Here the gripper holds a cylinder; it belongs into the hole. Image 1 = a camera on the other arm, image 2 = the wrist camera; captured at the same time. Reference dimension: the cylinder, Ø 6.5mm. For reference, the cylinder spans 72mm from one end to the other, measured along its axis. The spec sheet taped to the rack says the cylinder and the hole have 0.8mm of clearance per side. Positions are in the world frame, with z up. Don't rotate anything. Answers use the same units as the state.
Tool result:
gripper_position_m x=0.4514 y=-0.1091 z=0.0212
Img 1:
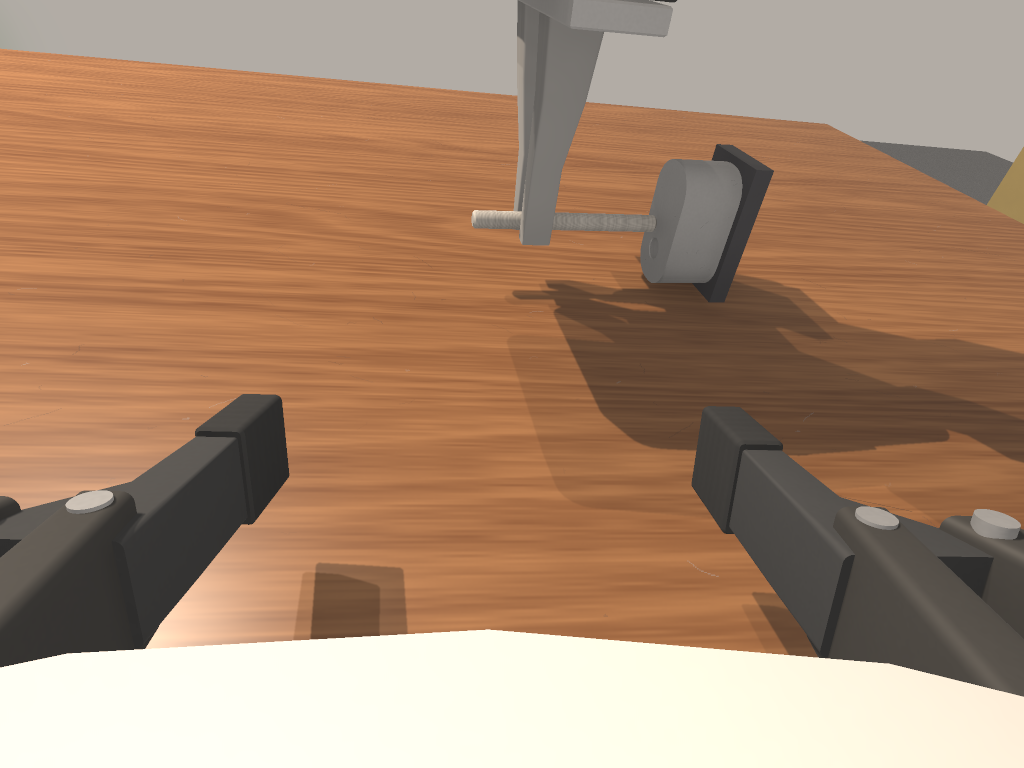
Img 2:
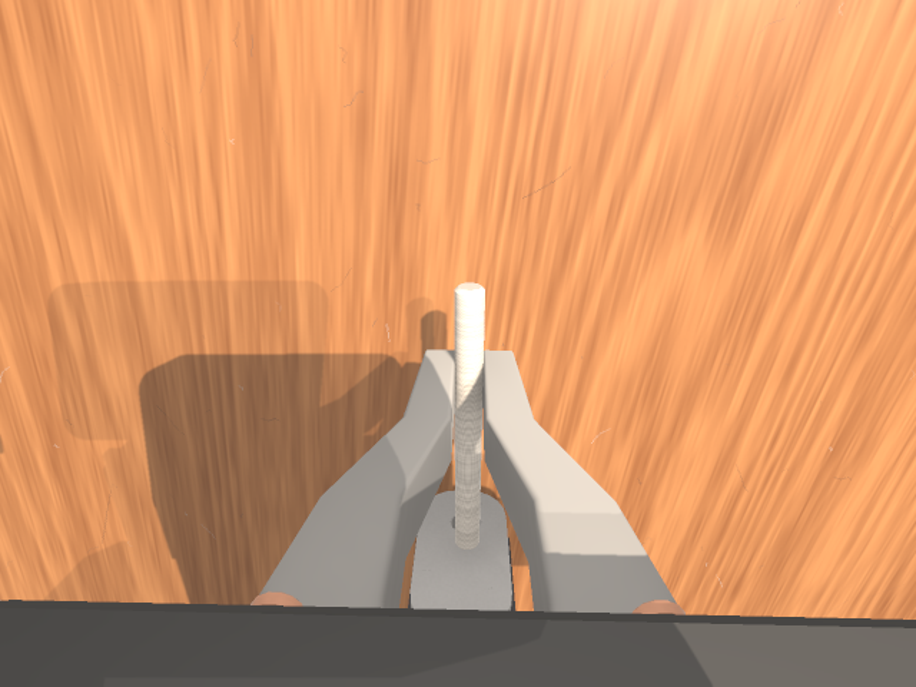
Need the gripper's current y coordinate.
-0.1091
